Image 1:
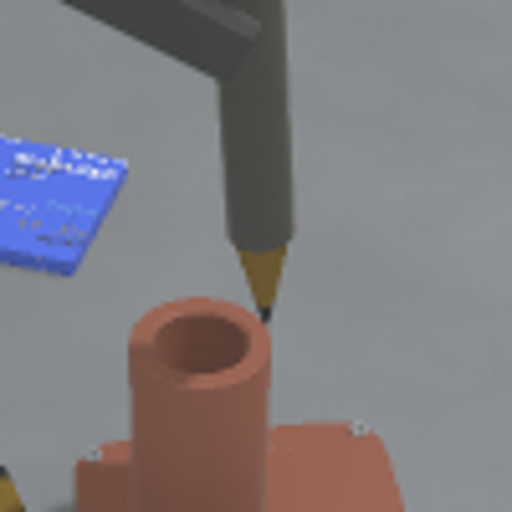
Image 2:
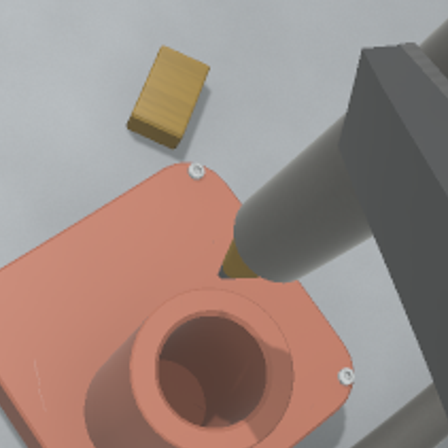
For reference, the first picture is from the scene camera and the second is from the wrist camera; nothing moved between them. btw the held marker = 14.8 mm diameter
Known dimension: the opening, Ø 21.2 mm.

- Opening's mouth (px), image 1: (200,341)
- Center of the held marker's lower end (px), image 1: (266,323)
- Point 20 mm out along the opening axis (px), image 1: (201,268)
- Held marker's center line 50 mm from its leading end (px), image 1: (255,132)
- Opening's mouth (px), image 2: (214,370)
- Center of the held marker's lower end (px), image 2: (221,274)
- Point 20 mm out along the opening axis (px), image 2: (251,345)
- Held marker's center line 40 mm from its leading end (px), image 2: (321,205)
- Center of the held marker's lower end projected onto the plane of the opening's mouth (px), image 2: (205,290)
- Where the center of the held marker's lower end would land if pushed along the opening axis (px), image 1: (264,358)
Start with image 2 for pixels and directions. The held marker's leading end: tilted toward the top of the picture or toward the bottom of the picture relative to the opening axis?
Up
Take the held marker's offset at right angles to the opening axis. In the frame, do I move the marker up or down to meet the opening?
down
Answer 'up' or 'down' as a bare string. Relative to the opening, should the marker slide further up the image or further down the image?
down
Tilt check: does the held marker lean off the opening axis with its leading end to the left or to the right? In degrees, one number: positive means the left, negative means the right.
2.5
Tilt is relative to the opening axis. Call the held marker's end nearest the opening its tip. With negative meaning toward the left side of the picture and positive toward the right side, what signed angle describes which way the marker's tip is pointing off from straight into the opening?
-2.5°
